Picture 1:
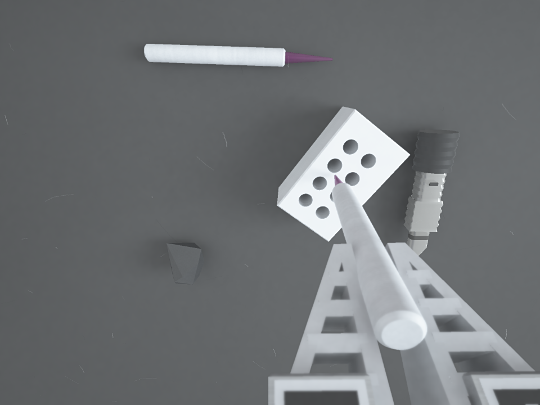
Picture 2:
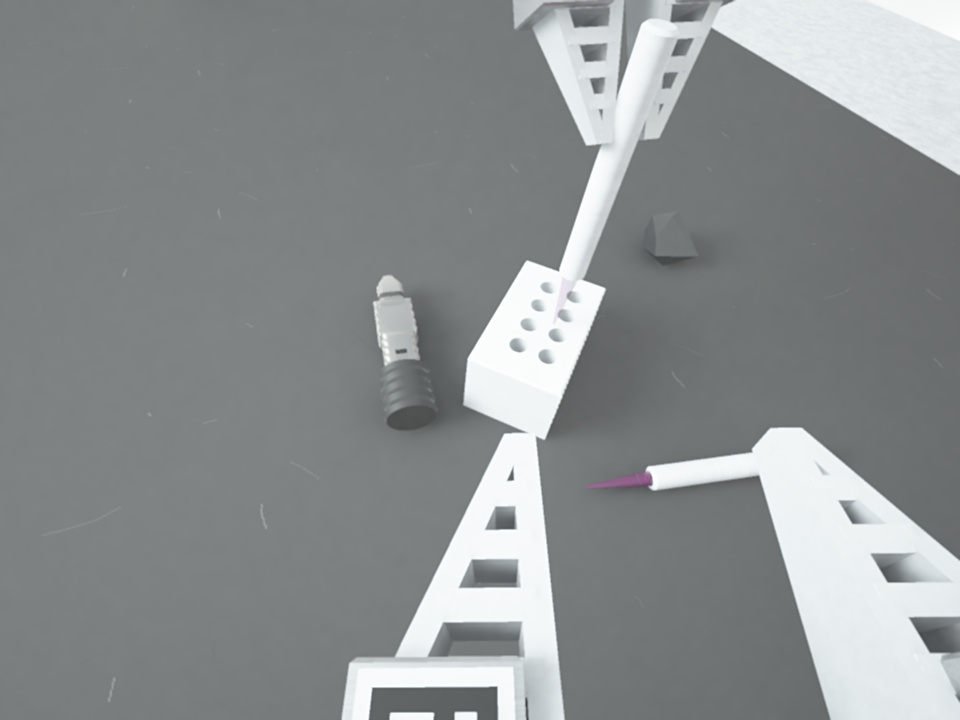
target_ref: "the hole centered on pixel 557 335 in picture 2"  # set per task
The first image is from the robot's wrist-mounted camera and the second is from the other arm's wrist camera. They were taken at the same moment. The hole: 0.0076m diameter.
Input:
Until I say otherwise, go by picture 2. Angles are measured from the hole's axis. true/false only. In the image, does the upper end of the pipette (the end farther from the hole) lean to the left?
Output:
false
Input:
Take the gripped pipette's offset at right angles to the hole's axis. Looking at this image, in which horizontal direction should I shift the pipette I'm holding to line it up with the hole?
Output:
To the right.
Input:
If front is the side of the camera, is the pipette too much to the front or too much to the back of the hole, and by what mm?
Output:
Too much to the back, 4.0 mm.
